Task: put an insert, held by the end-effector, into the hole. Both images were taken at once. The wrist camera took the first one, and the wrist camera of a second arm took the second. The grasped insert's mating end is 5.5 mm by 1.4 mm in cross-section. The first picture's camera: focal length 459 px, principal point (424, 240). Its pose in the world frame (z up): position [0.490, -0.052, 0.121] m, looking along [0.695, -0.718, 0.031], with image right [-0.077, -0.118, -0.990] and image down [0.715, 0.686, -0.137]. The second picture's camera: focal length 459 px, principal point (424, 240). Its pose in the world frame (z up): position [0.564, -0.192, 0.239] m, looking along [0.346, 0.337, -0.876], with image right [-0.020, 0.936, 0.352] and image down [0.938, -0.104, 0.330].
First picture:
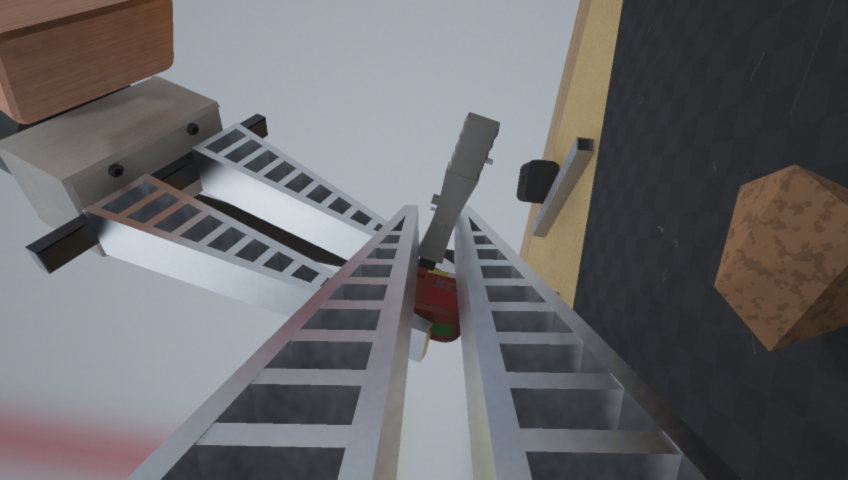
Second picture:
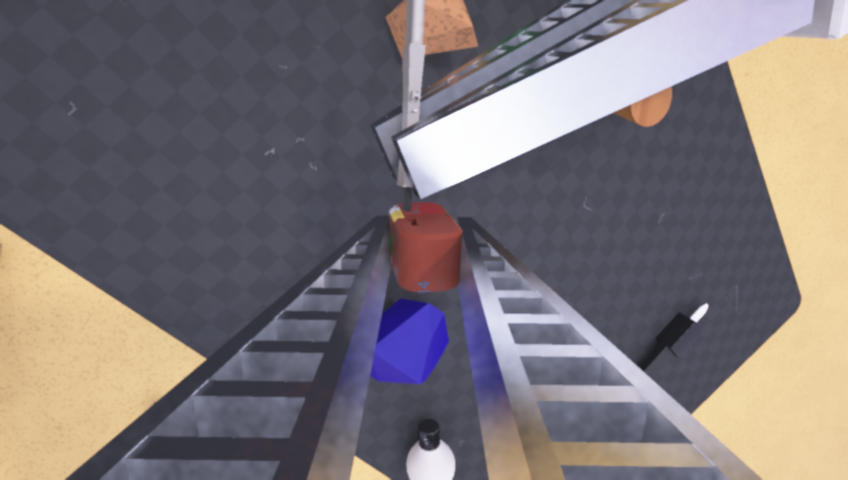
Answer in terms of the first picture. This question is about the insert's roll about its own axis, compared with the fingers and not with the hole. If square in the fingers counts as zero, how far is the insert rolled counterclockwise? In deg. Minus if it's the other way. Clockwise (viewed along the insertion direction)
-12
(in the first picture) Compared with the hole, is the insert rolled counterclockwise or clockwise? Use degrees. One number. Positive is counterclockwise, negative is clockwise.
+3
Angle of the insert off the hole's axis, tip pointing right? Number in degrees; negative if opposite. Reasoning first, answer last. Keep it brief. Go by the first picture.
Tip at (425, 267)
50 mm back along its center line: (472, 148)
If it were straight, that would be at (436, 130)
The difference has a component of 37.1 px right
At about 4.09 px/mm, that's 37.1 / 4.09 = 9.1 mm
Its rear end leans asin(9.1 / 50) = 10° that way, so its tip points left
Answer: -10
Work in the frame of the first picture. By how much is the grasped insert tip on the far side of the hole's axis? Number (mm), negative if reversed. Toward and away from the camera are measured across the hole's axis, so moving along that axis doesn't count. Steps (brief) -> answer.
The first picture: tip at (425, 267), hole at (416, 273)
The second picture: tip at (406, 210), hole at (413, 221)
Let g be the gap along the axis, d the offset away from the first picture's camera, and s the offset to the right in the first picture
s ≈ 2.8 mm
In the first picture it looks 2.3 mm out along the axis: 0.67 g + 0.75 d - 0.01 s = 2.3
In the second picture it looks 3.0 mm out along the axis: 0.94 g - 0.14 d + 0.3 s = 3.0
Solving: g = 2.4 mm, d = 0.9 mm
Answer: +0.9
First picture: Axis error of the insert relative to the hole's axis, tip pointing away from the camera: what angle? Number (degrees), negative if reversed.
+6
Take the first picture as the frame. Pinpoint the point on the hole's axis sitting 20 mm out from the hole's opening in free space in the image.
(419, 228)
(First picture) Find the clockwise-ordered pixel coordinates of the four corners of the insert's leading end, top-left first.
(417, 262), (434, 268), (433, 271), (416, 266)
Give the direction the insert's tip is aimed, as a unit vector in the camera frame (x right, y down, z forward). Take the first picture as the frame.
[-0.22, 0.62, 0.76]
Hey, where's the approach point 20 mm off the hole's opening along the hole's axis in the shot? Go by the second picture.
(415, 148)
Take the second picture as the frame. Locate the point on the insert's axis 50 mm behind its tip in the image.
(415, 17)
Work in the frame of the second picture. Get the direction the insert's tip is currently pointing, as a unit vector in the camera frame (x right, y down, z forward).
[-0.05, 0.98, 0.17]
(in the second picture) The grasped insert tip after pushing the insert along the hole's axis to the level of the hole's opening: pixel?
(406, 218)
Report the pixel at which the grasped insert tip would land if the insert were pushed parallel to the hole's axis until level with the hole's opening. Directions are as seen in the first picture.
(425, 272)
